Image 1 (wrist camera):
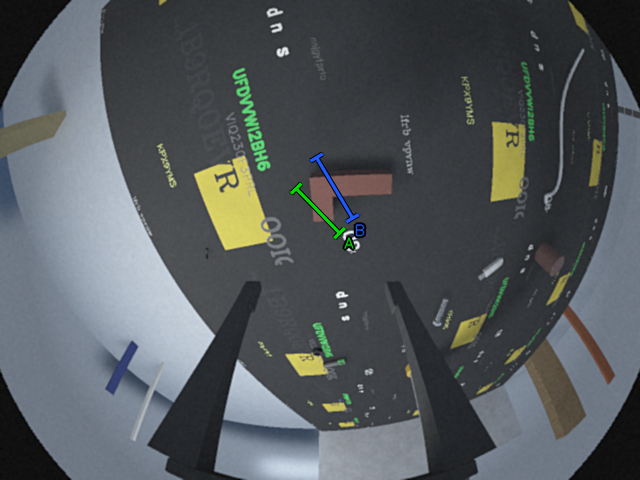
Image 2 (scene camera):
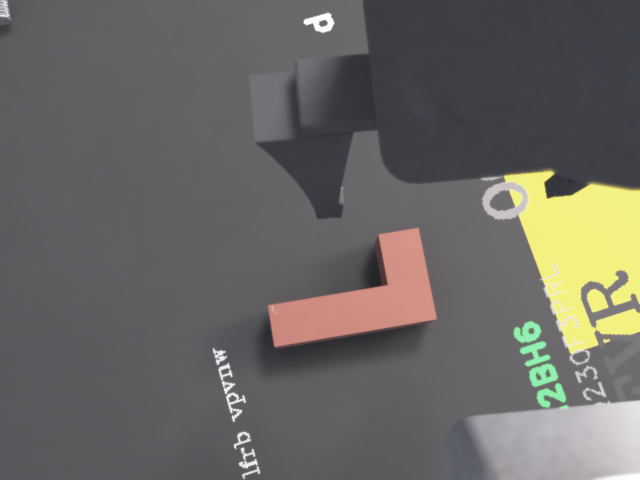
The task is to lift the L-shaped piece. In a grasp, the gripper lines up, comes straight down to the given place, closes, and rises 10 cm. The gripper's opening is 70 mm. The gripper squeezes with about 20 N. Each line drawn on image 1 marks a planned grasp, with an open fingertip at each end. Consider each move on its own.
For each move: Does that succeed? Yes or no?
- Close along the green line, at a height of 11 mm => No
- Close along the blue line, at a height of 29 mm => No
